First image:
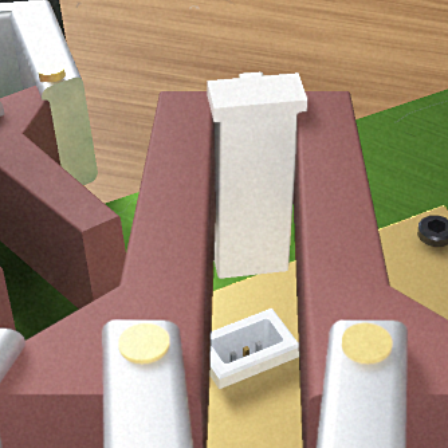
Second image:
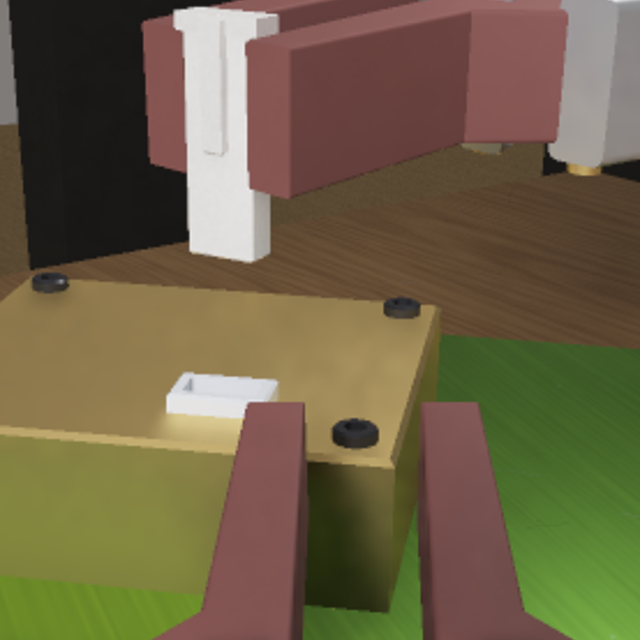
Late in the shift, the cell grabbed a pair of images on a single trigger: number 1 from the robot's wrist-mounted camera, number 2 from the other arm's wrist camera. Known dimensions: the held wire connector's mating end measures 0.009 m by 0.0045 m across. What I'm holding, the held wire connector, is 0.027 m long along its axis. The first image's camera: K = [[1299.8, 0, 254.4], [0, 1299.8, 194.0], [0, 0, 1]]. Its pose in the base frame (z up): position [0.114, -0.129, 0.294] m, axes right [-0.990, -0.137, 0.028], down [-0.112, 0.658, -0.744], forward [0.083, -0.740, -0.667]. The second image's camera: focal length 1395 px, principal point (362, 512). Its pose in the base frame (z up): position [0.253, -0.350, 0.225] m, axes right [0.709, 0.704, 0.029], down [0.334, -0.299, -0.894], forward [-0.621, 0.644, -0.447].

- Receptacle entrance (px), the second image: (222, 386)
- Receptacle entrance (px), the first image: (246, 340)

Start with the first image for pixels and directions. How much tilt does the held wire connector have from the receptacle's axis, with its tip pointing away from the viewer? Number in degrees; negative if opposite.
0

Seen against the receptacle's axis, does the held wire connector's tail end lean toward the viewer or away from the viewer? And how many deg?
0°
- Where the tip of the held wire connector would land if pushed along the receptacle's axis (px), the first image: (247, 350)

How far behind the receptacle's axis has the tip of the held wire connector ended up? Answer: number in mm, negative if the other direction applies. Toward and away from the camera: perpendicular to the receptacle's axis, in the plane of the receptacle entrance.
-1.8
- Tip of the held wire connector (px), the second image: (229, 253)
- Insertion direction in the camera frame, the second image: [-0.03, 0.89, 0.45]
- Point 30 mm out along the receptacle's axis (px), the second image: (218, 142)

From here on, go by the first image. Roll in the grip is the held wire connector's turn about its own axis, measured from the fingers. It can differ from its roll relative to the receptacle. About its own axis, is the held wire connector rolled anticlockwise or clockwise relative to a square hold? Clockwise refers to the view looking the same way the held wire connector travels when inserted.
Anticlockwise

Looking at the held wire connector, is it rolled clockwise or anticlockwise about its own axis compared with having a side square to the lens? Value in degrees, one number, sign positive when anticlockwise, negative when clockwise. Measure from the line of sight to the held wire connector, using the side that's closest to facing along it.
12
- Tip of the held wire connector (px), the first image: (250, 263)
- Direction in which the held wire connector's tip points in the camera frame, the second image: [-0.03, 0.89, 0.45]

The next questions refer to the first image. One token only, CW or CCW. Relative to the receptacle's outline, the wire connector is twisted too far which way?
CW

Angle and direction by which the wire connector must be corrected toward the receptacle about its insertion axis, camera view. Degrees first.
19° counterclockwise
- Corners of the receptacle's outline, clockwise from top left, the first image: (208, 341), (267, 317), (285, 340), (224, 364)
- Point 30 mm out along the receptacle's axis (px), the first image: (252, 174)
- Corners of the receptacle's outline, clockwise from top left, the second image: (191, 376), (263, 382), (255, 396), (181, 390)
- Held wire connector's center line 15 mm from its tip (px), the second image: (228, 126)
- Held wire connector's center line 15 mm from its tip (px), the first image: (253, 174)
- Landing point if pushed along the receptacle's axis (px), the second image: (231, 382)

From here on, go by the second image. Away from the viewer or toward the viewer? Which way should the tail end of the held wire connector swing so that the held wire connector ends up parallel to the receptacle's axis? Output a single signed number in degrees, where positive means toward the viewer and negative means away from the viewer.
0

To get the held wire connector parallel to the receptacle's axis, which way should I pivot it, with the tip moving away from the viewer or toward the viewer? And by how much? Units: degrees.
0°
